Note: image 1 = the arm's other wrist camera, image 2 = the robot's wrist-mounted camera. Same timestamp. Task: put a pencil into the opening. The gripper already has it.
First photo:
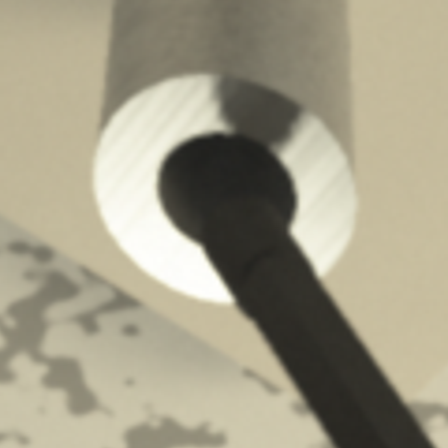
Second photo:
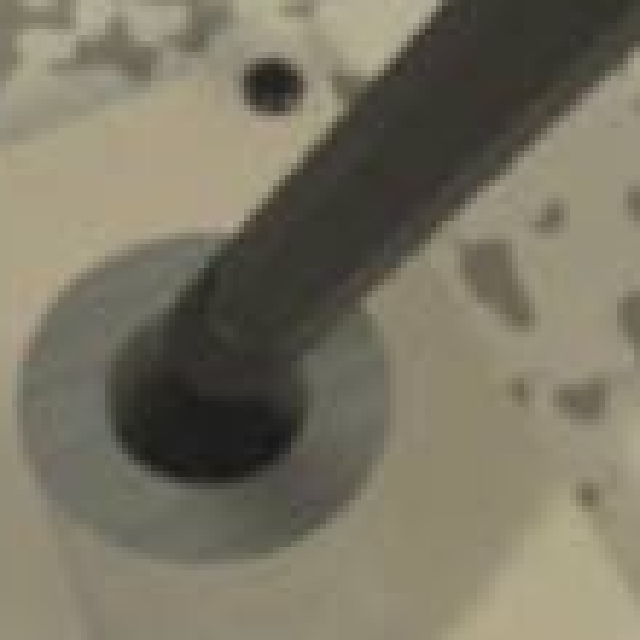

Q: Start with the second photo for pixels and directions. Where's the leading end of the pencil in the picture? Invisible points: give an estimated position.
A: [223, 343]
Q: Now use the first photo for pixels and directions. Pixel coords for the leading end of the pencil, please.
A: [238, 231]
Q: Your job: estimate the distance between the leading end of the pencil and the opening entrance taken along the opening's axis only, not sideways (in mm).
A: 8 mm
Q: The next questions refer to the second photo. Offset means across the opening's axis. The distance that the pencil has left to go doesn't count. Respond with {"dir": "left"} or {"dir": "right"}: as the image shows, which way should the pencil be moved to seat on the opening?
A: {"dir": "left"}
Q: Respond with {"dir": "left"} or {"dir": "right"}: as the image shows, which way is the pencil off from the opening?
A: {"dir": "right"}
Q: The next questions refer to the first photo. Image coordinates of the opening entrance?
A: [227, 195]
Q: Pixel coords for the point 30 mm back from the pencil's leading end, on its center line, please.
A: [352, 401]
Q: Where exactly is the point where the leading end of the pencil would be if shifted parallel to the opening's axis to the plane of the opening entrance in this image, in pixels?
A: [240, 187]
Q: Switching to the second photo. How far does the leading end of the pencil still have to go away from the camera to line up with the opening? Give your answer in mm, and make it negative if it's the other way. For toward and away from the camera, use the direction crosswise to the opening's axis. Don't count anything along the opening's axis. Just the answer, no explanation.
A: 0
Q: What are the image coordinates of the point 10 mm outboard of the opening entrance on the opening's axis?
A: [197, 333]
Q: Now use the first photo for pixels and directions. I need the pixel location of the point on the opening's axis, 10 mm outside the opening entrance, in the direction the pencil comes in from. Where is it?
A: [225, 251]
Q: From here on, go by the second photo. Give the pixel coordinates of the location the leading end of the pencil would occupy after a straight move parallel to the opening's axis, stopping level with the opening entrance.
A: [230, 390]
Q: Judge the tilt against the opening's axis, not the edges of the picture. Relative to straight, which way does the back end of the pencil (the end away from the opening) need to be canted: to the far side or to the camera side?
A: Far side
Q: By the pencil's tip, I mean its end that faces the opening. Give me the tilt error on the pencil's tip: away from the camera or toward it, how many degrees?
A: Away from the camera, 11°
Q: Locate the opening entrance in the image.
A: [207, 394]
